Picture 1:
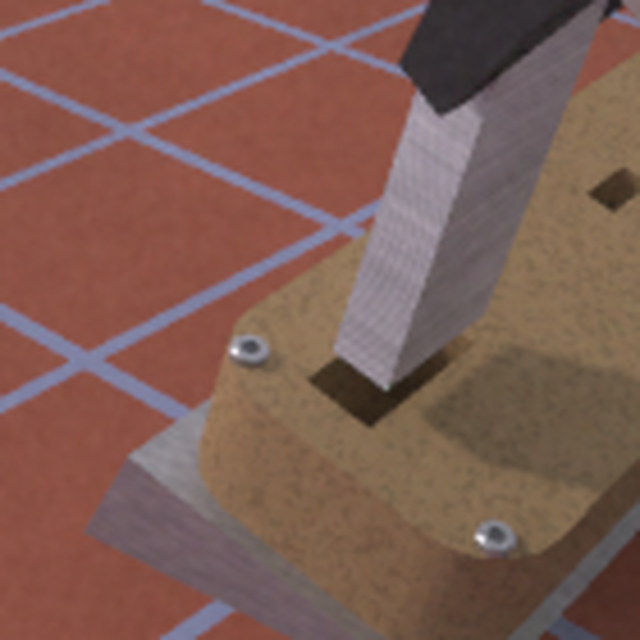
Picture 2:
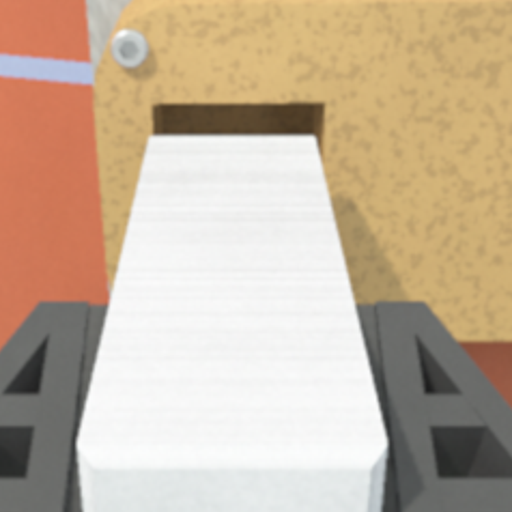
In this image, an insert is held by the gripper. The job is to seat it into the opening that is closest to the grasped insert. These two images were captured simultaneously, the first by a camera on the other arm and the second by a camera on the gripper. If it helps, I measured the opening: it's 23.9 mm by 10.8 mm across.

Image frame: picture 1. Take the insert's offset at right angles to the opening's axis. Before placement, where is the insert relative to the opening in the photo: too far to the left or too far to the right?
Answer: It's too far to the right.
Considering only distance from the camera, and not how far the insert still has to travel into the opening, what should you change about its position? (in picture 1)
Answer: Move it farther from the camera
